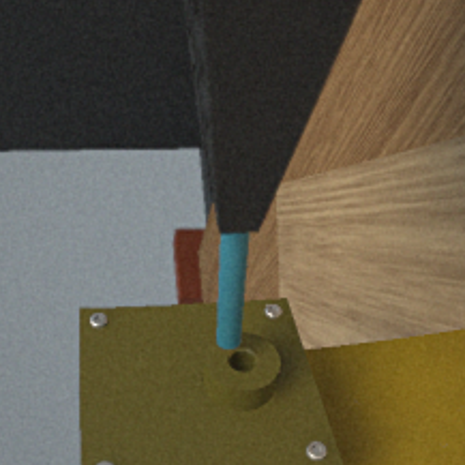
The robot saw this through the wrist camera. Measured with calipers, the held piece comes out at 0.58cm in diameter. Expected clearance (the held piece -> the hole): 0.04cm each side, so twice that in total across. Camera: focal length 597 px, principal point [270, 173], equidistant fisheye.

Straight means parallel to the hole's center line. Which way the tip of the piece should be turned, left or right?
It should be turned to the left.

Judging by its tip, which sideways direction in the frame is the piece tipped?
Right

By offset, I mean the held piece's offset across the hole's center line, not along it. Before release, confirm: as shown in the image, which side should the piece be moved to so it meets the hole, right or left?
Right

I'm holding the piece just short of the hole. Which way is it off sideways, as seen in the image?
Left.

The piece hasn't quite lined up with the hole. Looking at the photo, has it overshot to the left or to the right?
It has overshot to the left.
